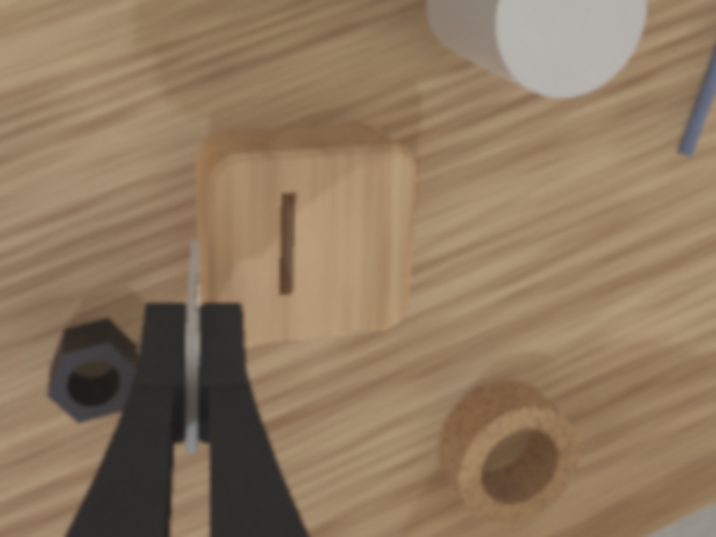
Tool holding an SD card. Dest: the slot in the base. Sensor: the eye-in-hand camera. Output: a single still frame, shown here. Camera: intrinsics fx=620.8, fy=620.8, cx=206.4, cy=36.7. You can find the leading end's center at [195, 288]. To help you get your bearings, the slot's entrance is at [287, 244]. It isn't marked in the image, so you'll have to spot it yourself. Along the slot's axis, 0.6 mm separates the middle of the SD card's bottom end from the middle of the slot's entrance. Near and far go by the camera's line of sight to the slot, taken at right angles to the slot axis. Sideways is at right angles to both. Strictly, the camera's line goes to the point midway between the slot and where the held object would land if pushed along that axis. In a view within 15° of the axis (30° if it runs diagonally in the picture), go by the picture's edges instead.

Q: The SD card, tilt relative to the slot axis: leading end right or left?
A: Right
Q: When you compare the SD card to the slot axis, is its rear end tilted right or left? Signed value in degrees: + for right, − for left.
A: -10
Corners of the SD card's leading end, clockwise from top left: [190, 240], [200, 240], [200, 336], [191, 336]
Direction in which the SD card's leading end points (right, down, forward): [0.00, -0.19, 0.98]
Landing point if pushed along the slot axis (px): [195, 287]
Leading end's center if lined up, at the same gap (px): [288, 245]
